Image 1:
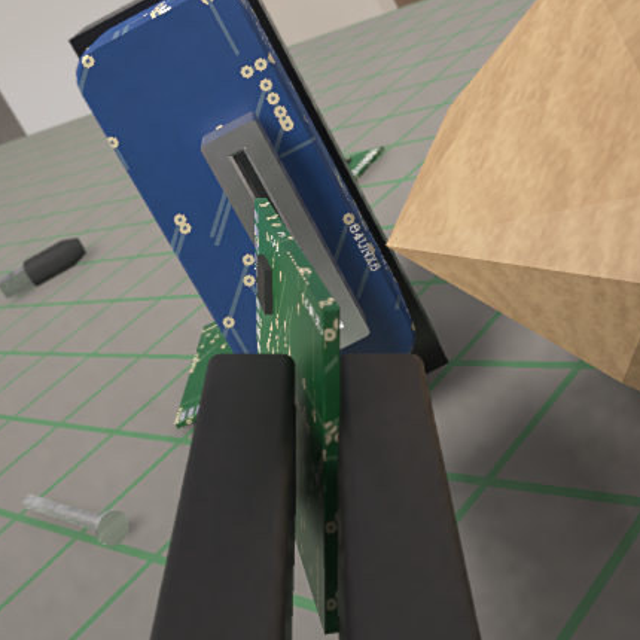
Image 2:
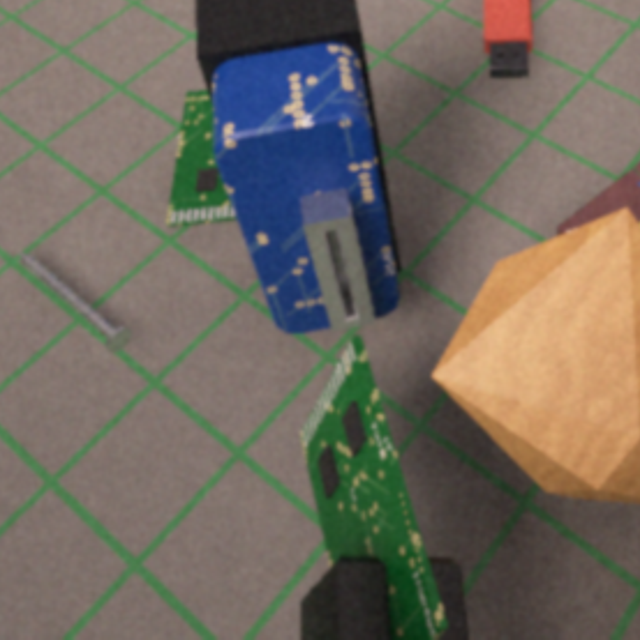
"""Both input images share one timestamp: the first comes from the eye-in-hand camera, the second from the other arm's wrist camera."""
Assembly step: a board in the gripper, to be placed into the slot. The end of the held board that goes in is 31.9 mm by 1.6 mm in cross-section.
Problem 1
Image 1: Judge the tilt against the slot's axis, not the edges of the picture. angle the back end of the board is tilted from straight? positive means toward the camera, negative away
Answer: +3°
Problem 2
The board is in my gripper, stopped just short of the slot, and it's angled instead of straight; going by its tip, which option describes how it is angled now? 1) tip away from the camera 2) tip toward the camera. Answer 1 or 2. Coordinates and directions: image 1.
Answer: 1
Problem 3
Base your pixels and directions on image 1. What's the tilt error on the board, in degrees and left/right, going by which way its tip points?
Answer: 7° left
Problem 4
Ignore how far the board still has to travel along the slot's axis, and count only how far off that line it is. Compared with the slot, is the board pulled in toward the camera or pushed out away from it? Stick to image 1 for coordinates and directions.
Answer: Pushed out
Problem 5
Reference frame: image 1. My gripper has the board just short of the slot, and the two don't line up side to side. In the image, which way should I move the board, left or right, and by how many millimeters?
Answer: Right, 4.5 mm
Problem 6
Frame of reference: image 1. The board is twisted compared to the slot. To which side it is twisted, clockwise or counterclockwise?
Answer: Clockwise
